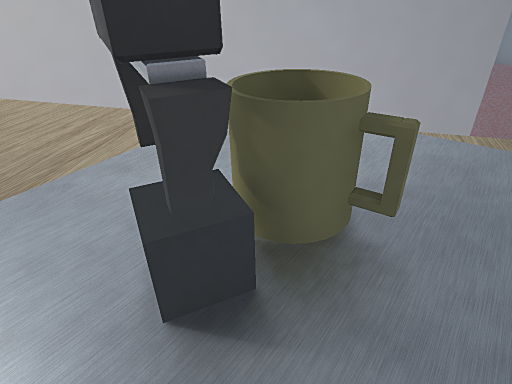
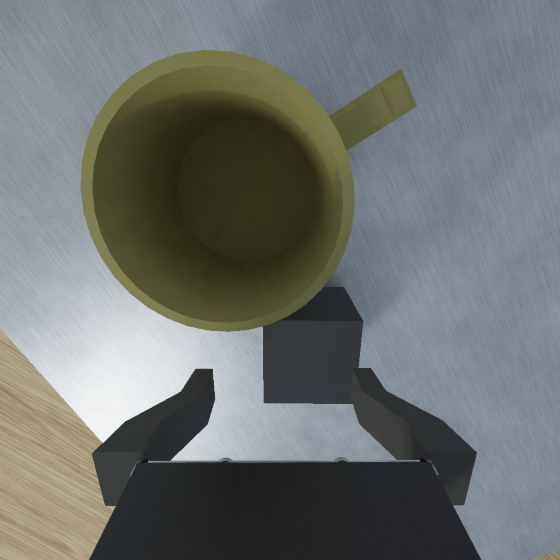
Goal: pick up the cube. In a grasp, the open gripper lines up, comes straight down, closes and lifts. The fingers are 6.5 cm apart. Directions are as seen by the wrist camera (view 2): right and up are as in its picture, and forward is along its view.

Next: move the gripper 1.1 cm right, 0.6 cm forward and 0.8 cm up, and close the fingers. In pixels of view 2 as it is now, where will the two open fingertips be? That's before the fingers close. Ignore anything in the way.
[238, 363] and [370, 363]

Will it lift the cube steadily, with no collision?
No

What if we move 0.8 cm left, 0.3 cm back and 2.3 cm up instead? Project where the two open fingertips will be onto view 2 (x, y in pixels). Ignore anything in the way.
[195, 336] and [336, 335]

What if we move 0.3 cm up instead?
[214, 377] and [352, 376]

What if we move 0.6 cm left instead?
[202, 384] and [340, 383]
